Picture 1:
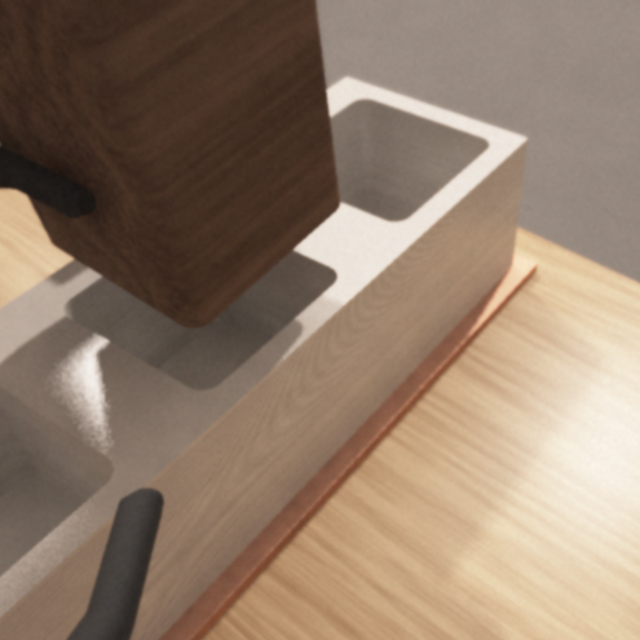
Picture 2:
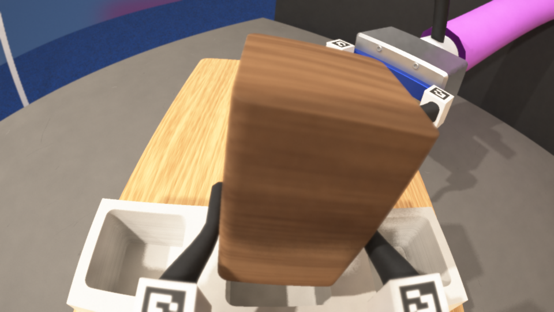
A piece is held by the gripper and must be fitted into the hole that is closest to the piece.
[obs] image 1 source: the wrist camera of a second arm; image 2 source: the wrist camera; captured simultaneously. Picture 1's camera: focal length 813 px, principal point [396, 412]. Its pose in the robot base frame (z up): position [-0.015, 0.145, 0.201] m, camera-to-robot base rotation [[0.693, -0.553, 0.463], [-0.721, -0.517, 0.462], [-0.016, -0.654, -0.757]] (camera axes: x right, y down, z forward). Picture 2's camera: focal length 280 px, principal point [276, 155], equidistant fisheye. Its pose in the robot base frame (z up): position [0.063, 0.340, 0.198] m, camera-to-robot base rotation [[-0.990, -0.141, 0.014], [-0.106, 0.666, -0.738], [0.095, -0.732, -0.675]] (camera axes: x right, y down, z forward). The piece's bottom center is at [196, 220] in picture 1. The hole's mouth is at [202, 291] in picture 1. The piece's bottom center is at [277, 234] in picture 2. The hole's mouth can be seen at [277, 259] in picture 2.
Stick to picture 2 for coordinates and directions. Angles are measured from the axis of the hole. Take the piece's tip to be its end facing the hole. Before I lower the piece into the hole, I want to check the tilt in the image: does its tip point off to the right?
No
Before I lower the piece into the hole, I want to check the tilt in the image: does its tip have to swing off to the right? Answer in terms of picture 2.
Yes
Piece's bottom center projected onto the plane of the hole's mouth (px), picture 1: [213, 290]
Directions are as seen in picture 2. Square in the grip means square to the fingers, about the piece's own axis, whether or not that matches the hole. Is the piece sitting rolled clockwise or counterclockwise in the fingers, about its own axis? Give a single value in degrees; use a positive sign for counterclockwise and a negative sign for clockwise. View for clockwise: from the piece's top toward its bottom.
0
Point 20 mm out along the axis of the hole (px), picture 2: [282, 238]
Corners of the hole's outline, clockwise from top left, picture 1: [54, 309], [200, 207], [345, 273], [205, 397]
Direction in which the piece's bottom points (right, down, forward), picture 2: [-0.19, 0.75, 0.63]
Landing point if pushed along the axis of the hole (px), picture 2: [273, 255]
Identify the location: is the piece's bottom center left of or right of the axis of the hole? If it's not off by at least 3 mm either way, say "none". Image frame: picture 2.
none
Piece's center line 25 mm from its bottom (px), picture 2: [291, 196]
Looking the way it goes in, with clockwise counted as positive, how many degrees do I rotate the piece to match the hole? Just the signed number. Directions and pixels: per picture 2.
-2
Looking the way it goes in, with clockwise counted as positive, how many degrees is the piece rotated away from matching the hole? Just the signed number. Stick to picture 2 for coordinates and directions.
+2
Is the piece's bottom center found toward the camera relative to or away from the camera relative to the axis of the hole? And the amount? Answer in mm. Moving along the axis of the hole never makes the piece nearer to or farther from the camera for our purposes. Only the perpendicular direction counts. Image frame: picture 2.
1.5 mm away
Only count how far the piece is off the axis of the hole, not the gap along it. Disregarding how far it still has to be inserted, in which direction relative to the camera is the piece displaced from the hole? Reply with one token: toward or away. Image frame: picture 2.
away
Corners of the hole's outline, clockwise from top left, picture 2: [229, 217], [319, 218], [332, 304], [224, 305]
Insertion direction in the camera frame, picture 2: [-0.09, 0.73, 0.67]
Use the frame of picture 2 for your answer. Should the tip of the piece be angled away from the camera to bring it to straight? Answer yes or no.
yes
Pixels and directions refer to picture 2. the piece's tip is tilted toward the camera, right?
yes
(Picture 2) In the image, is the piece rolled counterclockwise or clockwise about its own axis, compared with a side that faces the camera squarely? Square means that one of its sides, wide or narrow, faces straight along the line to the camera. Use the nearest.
Counterclockwise
